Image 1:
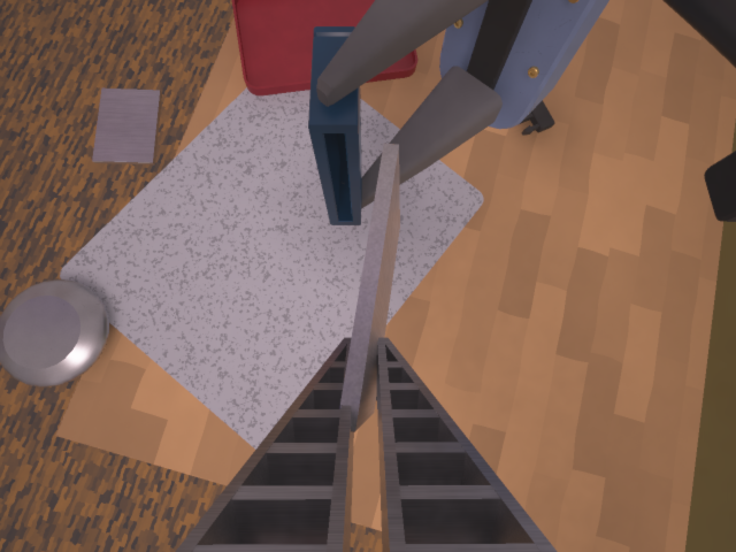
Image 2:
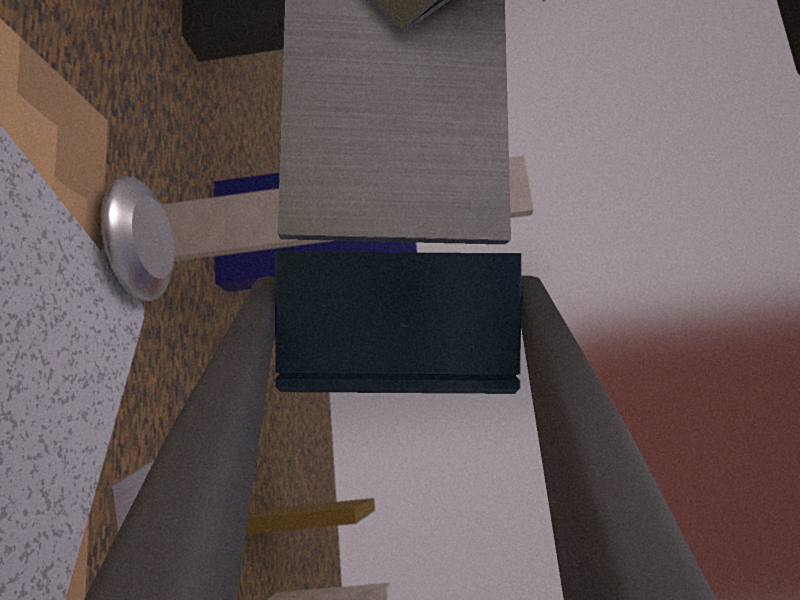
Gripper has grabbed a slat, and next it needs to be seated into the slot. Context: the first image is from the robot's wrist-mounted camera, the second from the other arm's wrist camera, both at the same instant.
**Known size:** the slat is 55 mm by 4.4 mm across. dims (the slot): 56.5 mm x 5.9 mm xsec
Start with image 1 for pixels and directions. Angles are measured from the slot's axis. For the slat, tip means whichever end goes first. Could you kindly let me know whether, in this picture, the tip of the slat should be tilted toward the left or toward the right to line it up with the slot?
The tip should be tilted toward the left.
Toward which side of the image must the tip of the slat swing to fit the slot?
Left
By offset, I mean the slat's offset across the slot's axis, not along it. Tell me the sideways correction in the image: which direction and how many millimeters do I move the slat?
Left, 19.0 mm
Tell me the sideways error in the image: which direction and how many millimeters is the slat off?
Right, 19.0 mm
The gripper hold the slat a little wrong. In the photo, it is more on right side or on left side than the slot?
Right side
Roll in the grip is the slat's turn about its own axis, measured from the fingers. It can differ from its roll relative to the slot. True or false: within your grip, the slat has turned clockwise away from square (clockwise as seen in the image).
False
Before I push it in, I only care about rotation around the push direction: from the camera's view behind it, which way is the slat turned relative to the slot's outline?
Counterclockwise
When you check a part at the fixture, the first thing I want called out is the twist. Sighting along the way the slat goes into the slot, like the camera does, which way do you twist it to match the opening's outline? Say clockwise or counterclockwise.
clockwise
